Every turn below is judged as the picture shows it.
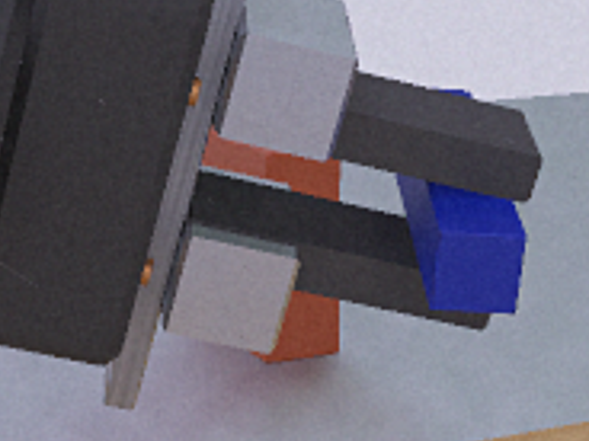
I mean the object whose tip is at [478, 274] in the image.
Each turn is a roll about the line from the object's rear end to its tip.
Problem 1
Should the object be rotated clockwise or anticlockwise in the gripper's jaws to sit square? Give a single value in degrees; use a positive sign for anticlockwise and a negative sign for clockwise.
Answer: -10
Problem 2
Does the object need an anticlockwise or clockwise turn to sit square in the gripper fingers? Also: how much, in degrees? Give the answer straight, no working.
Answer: Clockwise, 10°
